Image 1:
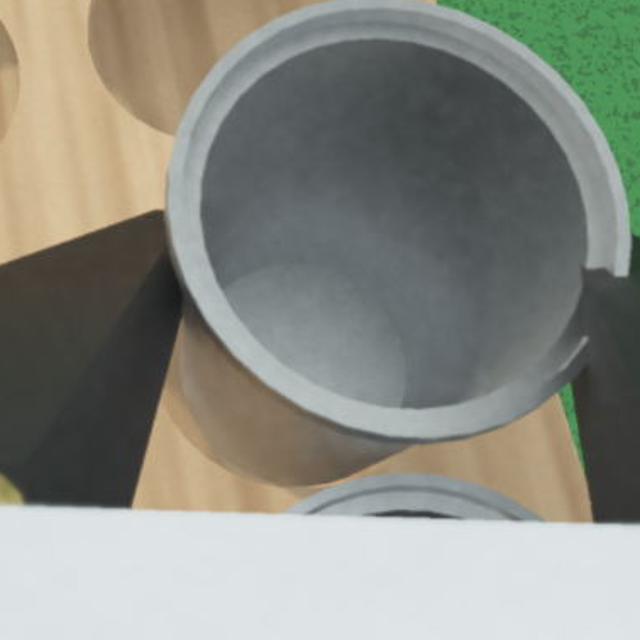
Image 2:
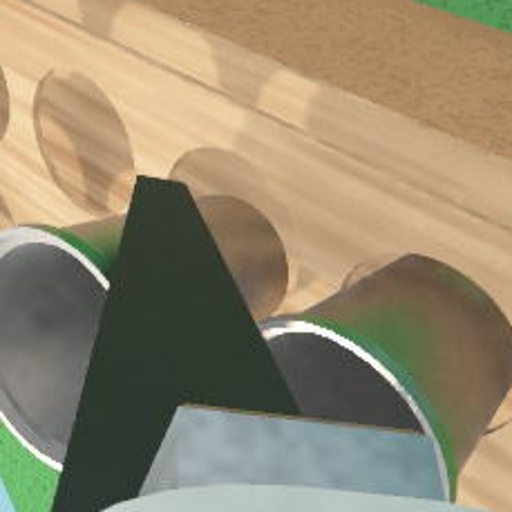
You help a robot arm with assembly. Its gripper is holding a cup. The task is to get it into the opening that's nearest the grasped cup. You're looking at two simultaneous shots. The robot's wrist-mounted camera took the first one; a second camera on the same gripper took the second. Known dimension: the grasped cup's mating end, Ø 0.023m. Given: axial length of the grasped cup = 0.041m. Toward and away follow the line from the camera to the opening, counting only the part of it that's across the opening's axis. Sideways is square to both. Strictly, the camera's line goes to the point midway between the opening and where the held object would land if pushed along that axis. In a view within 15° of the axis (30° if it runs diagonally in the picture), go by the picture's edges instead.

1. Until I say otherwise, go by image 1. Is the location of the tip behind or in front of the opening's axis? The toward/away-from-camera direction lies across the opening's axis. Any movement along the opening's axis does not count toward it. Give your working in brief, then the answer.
Image 1: tip at (298, 368), opening at (302, 339)
Image 2: tip at (228, 261), opening at (227, 232)
Let g be the gap along the axis, d the offset away from image 1's camera, and s the offset to the right in image 1
s ≈ -0.4 mm
In image 1 it looks -2.8 mm out along the axis: 0.34 g + 0.94 d = -2.8
In image 2 it looks 2.3 mm out along the axis: 0.76 g + 0.31 d - 0.57 s = 2.3
Solving: g = 4.6 mm, d = -4.7 mm
Answer: In front
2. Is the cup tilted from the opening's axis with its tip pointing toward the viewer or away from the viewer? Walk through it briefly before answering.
Tip at (298, 368)
30 mm back along its center line: (369, 259)
If it were straight, that would be at (295, 243)
The difference has a component of 14.3 px toward the viewer
At about 11.71 px/mm, that's 14.3 / 11.71 = 1.2 mm
Its rear end leans asin(1.2 / 30) = 2° that way, so its tip points away from the viewer
Answer: Away
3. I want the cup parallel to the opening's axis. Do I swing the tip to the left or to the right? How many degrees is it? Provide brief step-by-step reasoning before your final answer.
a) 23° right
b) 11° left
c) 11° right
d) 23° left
Tip at (298, 368)
30 mm back along its center line: (369, 259)
If it were straight, that would be at (295, 243)
The difference has a component of 74.3 px to the right
At about 12.77 px/mm, that's 74.3 / 12.77 = 5.8 mm
Its rear end leans asin(5.8 / 30) = 11° that way, so its tip points to the left
Answer: c
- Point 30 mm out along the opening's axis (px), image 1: (300, 213)
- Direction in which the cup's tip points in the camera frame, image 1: [-0.20, 0.37, 0.91]
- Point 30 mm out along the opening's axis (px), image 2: (95, 309)
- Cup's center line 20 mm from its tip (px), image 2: (152, 301)
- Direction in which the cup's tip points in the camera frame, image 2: [0.59, -0.28, 0.76]
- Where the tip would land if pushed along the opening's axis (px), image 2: (246, 250)
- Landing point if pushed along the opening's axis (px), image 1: (298, 383)
